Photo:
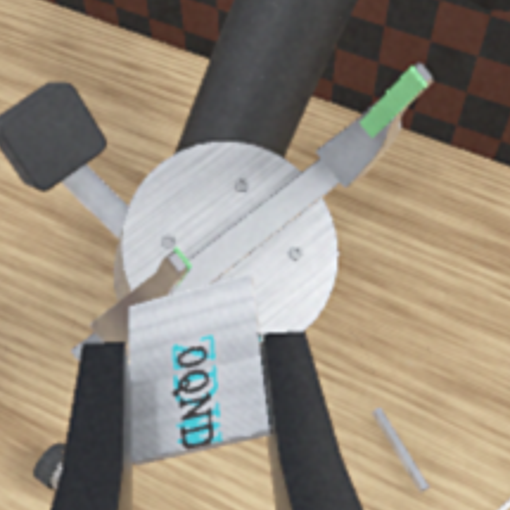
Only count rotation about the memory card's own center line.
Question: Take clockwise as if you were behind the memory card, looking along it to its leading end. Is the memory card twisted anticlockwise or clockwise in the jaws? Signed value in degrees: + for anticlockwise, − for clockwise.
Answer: +20

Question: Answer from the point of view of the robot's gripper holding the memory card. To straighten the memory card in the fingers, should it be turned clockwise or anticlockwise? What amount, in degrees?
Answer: 20° clockwise
